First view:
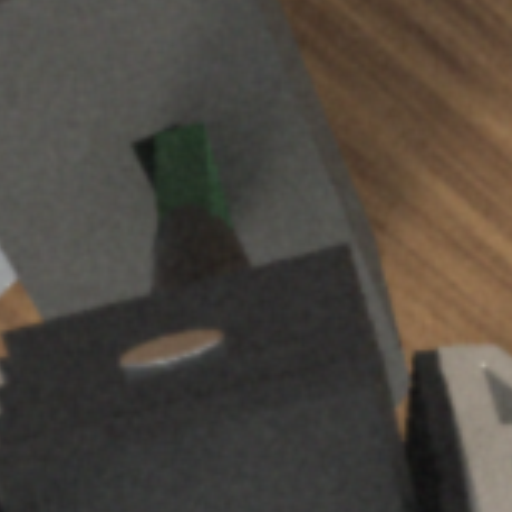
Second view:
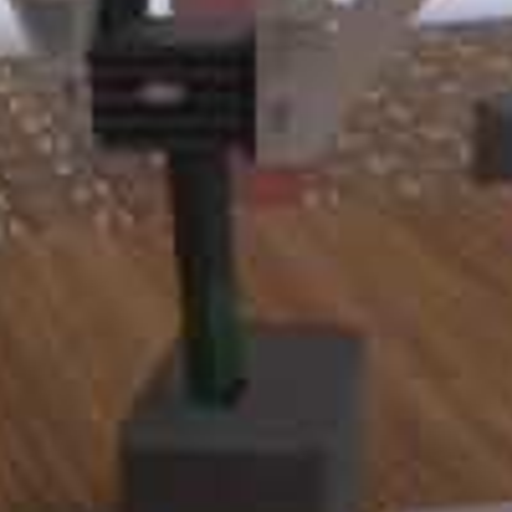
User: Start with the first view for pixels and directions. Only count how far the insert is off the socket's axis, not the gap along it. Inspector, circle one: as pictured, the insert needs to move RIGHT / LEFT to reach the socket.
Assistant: Left
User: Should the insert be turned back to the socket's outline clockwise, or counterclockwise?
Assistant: counterclockwise
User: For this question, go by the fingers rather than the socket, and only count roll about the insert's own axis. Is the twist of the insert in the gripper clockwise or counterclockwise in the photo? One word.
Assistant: counterclockwise
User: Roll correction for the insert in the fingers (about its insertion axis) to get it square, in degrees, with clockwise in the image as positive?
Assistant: 13°
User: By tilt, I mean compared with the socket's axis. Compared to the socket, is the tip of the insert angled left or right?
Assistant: Left.
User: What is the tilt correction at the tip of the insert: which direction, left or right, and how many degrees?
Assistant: Right, 2°
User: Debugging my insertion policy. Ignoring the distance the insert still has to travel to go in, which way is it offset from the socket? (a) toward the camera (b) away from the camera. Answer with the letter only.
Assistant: a
